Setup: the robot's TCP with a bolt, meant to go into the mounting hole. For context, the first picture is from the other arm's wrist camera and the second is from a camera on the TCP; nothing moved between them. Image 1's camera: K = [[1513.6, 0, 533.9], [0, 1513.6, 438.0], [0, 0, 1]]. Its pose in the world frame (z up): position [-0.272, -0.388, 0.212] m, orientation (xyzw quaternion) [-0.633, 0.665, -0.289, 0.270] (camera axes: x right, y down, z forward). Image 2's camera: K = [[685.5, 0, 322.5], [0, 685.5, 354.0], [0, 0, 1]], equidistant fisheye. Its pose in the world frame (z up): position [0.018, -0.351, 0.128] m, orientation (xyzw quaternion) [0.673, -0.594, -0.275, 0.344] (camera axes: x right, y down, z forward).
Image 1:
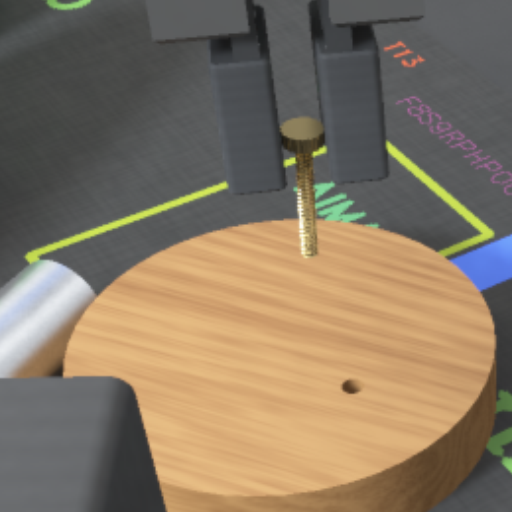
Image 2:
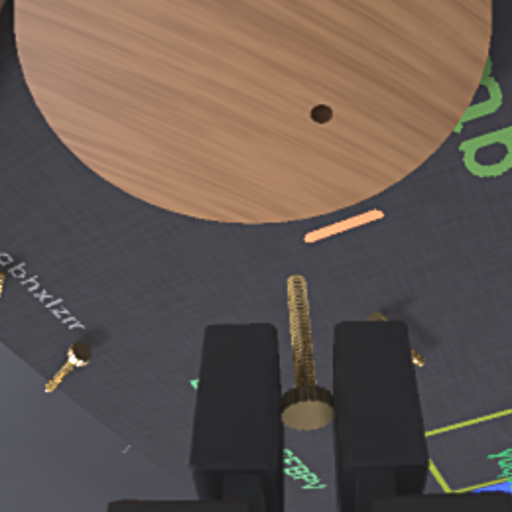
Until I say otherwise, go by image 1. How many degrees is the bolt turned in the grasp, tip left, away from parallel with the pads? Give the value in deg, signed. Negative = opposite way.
+3

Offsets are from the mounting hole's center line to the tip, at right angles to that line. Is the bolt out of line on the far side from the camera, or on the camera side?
On the camera side, 6.8 mm.

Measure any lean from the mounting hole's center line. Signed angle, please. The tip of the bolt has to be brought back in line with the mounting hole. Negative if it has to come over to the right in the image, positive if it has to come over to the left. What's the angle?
-3°
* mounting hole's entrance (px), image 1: [352, 386]
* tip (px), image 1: [309, 253]
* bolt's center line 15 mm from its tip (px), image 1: [305, 180]
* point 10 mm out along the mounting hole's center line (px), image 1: [348, 346]
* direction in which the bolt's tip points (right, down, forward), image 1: [-0.05, 0.73, 0.68]
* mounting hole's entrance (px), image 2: [321, 114]
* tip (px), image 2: [296, 280]
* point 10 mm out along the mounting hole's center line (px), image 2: [323, 143]
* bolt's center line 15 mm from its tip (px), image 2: [302, 357]
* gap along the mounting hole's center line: 37.3 mm
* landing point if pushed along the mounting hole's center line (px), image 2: [294, 143]
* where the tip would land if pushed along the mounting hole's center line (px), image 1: [328, 412]
